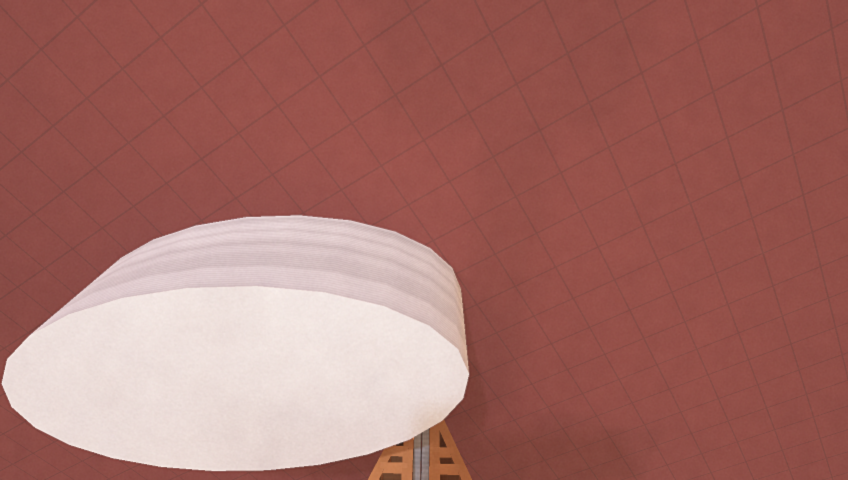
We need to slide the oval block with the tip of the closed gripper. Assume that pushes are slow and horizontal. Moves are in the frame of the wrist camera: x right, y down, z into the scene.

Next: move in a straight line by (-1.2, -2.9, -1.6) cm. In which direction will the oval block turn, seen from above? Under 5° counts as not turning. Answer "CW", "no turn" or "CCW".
CCW
